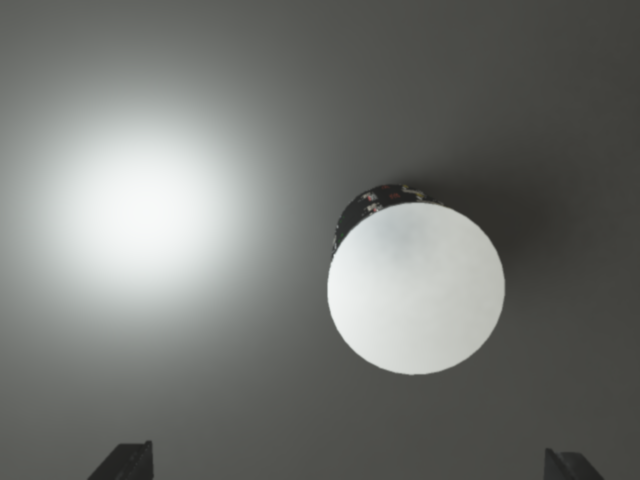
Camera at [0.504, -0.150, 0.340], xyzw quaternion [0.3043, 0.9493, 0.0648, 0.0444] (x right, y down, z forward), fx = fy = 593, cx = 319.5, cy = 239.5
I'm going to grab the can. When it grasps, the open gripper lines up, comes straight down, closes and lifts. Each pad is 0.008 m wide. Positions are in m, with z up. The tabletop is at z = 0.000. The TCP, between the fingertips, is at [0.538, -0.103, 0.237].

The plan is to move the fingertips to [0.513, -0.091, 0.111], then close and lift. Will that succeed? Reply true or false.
true

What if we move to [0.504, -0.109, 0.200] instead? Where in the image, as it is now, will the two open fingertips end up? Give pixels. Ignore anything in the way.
[295, 288] and [600, 290]
